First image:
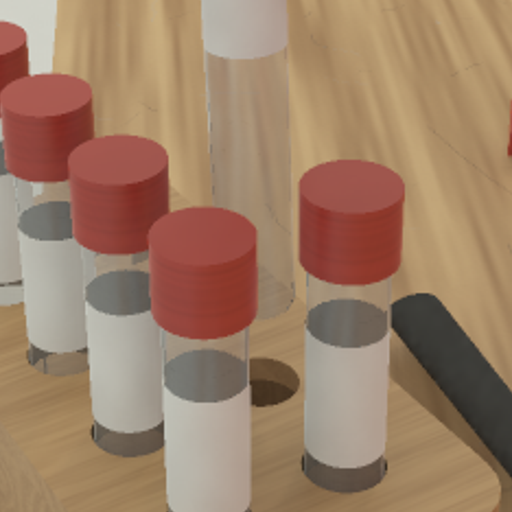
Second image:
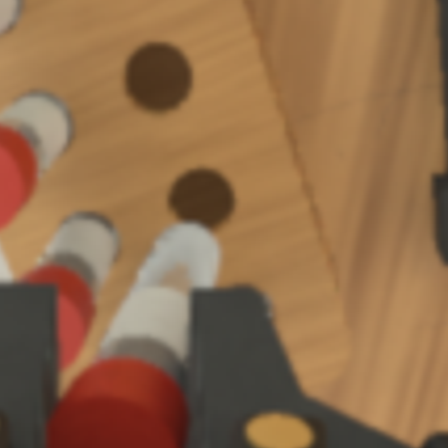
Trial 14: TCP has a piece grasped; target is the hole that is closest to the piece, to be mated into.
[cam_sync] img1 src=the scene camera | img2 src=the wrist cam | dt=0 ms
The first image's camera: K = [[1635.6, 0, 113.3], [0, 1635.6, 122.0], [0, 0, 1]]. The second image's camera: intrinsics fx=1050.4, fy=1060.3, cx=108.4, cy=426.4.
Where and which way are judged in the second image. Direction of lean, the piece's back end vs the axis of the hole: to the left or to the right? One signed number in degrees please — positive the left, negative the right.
1
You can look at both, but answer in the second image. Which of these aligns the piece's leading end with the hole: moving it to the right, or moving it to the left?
right
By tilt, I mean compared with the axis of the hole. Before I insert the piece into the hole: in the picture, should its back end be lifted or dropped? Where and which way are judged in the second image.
Dropped
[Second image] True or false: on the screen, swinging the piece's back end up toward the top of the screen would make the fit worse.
True
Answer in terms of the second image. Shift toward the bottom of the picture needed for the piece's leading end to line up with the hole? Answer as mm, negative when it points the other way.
-4
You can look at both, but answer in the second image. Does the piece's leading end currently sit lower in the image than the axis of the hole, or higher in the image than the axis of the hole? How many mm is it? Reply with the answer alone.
4 mm lower
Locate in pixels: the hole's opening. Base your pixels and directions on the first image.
(259, 381)
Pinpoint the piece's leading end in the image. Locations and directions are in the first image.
(256, 301)
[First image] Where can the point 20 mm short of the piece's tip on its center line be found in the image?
(250, 164)
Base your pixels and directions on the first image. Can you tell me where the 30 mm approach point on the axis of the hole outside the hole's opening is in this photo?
(259, 193)
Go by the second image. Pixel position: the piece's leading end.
(186, 256)
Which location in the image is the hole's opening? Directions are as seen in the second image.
(201, 202)
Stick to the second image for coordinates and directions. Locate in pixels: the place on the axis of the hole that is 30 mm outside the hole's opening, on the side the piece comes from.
(188, 257)
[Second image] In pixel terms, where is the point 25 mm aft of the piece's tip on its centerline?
(168, 302)
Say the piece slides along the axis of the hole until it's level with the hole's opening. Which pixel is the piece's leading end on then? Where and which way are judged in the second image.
(193, 226)
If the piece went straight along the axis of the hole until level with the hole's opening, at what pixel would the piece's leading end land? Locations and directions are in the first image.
(257, 400)
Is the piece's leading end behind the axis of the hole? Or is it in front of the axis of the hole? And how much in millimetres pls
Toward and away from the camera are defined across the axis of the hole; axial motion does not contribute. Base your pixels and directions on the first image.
4 mm in front
